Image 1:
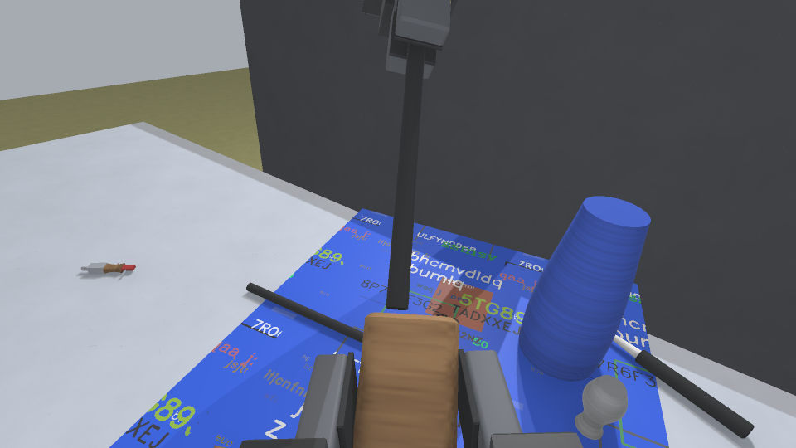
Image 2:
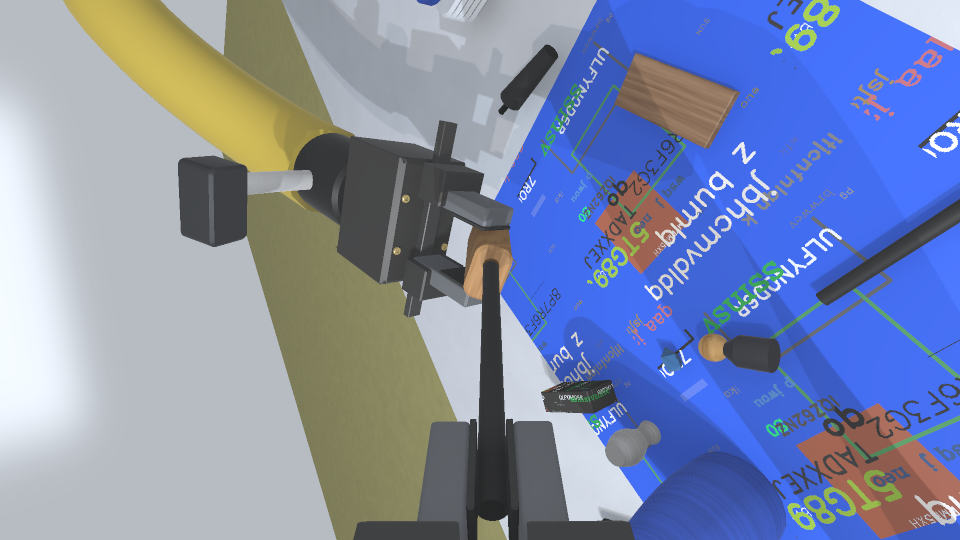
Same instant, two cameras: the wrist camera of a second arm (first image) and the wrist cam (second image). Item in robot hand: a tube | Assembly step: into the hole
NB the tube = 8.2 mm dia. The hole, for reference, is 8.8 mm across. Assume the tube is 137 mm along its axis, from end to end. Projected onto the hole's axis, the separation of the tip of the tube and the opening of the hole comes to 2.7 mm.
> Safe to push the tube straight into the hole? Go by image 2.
Yes. It's lined up and straight, so push it straight in.

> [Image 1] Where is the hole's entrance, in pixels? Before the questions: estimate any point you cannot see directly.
(396, 316)

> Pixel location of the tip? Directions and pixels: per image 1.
(397, 308)

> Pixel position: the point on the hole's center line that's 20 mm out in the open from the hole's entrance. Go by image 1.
(400, 262)

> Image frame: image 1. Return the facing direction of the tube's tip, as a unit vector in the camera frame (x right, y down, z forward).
[-0.07, 0.94, -0.33]

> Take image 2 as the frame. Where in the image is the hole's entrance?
(491, 266)

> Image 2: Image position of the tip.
(490, 268)

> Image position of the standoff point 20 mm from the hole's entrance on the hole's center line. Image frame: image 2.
(491, 283)

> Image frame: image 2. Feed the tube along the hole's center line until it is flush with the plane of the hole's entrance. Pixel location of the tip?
(490, 265)

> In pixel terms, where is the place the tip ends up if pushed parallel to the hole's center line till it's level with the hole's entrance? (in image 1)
(396, 316)
